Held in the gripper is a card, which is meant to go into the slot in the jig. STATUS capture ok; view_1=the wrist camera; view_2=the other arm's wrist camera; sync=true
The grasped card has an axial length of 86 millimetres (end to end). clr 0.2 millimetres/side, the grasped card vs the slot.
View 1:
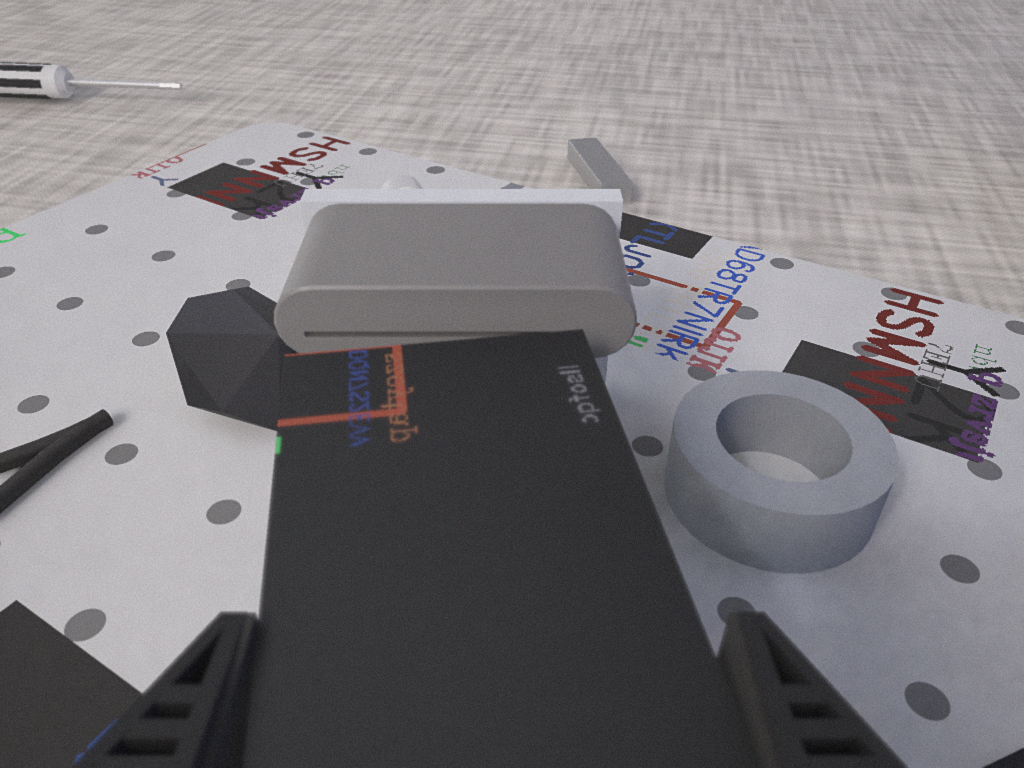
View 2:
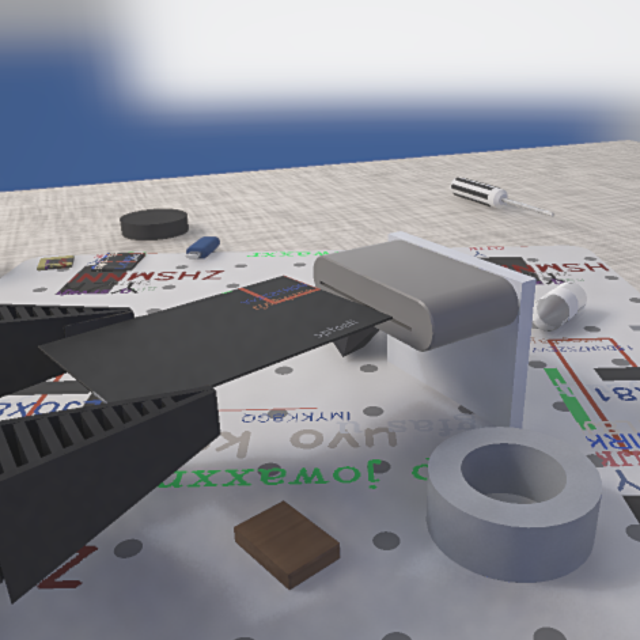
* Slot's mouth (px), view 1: (443, 334)
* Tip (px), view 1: (437, 343)
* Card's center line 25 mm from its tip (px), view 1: (450, 433)
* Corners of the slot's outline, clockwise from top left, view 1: (309, 331), (577, 331), (577, 336), (310, 336)
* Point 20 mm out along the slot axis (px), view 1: (436, 398)
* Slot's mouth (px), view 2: (361, 303)
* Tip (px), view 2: (334, 295)
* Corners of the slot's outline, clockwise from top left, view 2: (321, 281), (409, 326), (409, 330), (321, 284)
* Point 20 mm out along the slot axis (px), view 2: (311, 317)
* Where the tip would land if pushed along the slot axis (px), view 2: (361, 288)
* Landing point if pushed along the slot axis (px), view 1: (440, 310)

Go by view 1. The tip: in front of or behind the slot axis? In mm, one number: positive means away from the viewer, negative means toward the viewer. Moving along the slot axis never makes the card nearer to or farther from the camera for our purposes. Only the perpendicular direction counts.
-5

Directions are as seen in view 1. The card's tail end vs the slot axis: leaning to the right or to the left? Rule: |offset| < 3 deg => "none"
Right

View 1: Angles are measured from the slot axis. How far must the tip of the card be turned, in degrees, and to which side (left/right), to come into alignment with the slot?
9 degrees, right

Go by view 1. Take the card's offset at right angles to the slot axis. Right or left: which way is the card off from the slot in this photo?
It's off to the left.

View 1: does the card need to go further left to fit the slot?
no

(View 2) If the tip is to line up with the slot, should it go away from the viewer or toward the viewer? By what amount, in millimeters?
2 mm away
